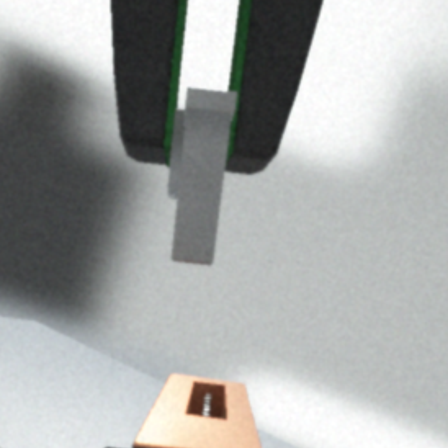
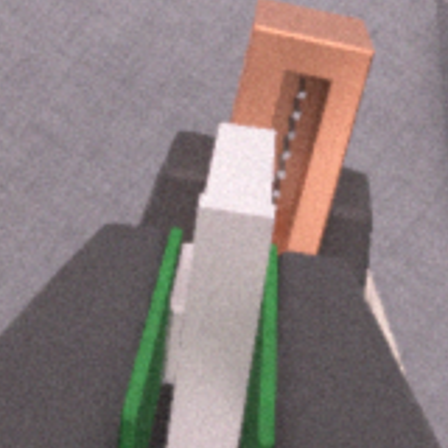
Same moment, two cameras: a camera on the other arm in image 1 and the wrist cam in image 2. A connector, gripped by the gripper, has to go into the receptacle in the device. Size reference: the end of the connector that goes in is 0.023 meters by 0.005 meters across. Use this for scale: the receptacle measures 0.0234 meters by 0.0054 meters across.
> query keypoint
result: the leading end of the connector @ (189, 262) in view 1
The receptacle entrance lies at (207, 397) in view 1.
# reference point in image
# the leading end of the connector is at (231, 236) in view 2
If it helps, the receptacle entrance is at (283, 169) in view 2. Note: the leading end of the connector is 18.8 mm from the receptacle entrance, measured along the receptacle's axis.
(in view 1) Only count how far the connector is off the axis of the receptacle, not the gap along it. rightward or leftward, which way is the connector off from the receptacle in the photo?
leftward

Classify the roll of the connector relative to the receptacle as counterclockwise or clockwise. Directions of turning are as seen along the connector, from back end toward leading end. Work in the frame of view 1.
counterclockwise

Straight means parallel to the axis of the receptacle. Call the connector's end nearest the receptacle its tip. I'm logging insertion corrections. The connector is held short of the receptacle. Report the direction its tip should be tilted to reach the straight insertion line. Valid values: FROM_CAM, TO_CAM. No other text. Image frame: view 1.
TO_CAM

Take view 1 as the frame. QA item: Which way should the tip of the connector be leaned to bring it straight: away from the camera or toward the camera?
The tip should be leaned 3° toward the camera.

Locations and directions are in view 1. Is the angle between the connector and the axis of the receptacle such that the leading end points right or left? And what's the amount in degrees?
0 degrees

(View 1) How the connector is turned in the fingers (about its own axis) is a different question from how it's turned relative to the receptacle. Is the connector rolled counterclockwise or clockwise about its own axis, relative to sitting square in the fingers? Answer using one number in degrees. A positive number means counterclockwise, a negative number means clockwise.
0
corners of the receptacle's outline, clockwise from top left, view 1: (193, 380), (225, 384), (227, 420), (184, 414)
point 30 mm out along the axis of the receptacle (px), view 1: (235, 181)
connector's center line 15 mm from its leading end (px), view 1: (202, 146)
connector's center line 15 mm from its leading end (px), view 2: (219, 327)
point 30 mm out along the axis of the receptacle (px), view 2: (283, 306)
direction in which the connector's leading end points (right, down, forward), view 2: [0.16, -0.33, 0.93]
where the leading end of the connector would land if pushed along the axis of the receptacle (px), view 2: (240, 163)
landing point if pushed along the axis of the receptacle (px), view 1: (174, 393)

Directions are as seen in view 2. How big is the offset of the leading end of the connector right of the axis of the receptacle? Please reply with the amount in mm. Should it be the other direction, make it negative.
-4.9

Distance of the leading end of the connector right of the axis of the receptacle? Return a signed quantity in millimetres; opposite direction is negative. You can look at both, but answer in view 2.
-4.9
